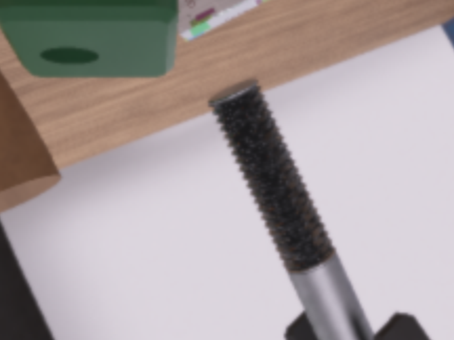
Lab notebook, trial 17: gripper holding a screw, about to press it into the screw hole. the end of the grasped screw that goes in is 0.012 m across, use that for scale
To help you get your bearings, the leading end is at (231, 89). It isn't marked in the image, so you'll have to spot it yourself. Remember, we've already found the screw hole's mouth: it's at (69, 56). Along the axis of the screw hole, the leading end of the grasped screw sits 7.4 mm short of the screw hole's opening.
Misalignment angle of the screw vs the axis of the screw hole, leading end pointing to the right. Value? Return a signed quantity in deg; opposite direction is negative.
-25

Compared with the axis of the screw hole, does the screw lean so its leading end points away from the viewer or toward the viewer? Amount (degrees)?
toward, 21°

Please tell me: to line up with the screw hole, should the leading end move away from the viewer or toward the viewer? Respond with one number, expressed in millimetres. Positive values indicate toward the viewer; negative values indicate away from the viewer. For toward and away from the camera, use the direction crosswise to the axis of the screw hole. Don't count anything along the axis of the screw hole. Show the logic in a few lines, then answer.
Leading end at (231, 89), screw hole at (69, 56)
Gap along the axis ≈ 7.4 mm
Pushed straight in, it lands at (230, 55)
Its miss has a component of 0.7 px toward the viewer
Scale that way ≈ 1.37 px/mm
Offset = 0.7 / 1.37 = 0.5 mm
Final answer: -0.5
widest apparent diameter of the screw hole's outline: 59 px
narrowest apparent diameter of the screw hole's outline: 17 px
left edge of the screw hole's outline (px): (40, 56)
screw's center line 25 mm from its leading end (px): (280, 195)
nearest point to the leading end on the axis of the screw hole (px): (68, 90)
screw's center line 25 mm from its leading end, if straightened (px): (234, 210)
